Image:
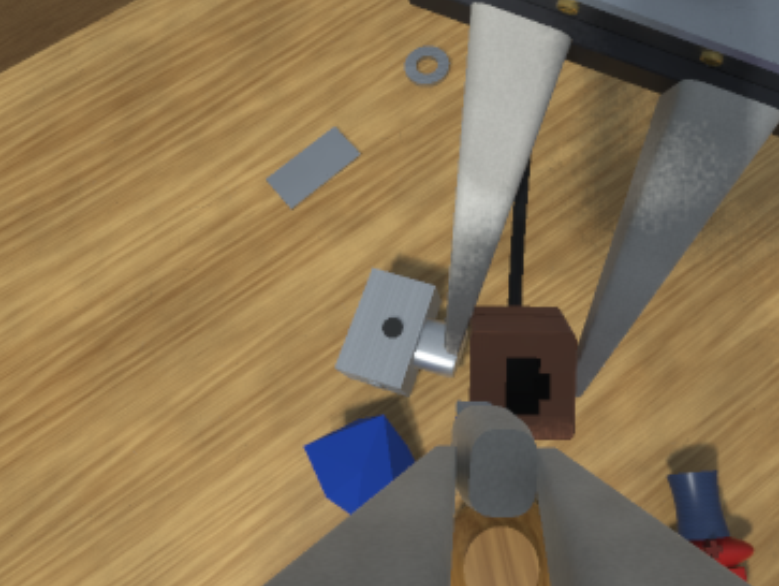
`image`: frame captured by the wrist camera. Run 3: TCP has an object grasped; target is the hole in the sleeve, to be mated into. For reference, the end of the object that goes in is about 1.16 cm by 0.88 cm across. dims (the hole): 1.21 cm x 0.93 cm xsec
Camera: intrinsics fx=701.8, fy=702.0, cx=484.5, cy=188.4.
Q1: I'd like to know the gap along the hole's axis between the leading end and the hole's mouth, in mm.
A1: 6.4 mm
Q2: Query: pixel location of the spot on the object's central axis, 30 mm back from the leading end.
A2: (500, 468)
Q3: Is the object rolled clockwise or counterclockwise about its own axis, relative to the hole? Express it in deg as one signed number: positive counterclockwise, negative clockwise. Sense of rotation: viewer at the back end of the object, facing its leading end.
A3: -4
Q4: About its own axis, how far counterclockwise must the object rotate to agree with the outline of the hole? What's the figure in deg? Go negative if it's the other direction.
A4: +4
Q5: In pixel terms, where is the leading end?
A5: (470, 430)
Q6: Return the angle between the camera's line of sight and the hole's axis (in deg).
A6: 18°
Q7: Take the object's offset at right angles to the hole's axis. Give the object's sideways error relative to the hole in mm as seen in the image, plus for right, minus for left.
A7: -11.4 mm
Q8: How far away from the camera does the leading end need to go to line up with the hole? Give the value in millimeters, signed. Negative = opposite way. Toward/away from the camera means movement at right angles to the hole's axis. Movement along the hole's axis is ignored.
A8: -6.1
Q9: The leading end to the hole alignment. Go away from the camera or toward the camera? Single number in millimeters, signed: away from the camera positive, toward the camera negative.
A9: -6.1
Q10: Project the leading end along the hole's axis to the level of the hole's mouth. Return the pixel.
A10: (470, 419)
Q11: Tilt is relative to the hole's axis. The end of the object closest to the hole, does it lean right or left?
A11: It leans left.
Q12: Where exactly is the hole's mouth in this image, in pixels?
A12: (522, 386)
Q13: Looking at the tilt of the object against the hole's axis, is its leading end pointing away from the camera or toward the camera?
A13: Away
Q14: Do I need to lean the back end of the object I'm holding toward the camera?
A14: No.
